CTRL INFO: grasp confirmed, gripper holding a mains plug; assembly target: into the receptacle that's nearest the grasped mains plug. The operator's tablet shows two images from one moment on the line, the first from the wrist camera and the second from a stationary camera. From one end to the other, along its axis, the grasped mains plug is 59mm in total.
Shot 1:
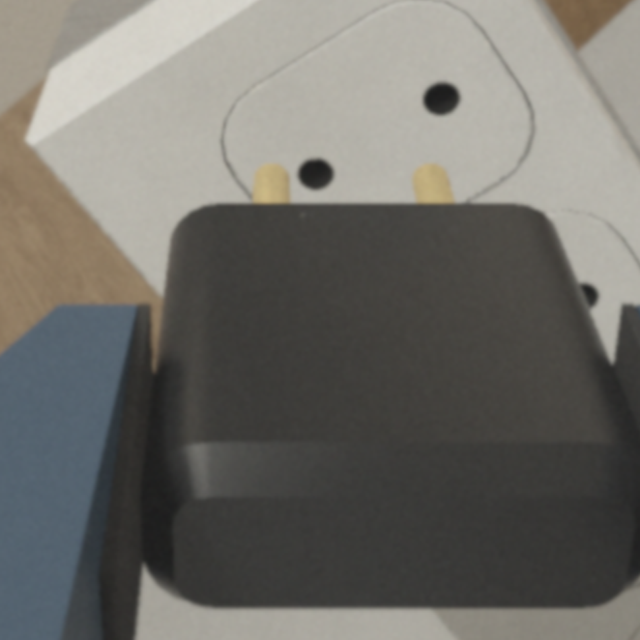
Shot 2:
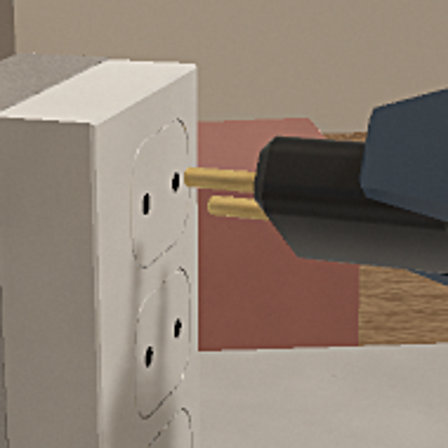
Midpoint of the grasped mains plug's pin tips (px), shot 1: [350, 177]
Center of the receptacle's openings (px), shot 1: [377, 137]
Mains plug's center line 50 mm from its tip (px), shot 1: [390, 470]
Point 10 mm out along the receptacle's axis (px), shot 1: [385, 175]
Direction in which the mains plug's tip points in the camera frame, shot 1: [0.00, -0.40, 0.92]
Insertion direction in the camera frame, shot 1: [0.00, -0.40, 0.92]
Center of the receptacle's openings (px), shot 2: [161, 193]
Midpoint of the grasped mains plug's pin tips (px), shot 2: [198, 191]
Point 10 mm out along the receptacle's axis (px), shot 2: [203, 196]
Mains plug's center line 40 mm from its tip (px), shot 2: [380, 207]
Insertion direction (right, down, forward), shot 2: [-0.89, -0.08, 0.46]
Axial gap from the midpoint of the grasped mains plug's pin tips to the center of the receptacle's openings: 10.1 mm
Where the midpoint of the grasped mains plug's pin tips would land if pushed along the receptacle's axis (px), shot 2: [155, 187]
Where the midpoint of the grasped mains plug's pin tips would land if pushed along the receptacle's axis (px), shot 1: [345, 138]
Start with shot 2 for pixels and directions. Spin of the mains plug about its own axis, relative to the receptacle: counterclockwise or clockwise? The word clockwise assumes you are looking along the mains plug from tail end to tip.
Clockwise
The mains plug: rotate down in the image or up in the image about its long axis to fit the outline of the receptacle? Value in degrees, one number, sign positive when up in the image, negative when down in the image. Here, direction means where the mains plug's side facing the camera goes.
-35
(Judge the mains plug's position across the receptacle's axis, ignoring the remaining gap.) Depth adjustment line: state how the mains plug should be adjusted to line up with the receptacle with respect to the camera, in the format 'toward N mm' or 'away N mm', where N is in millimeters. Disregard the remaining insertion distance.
away 4.0 mm
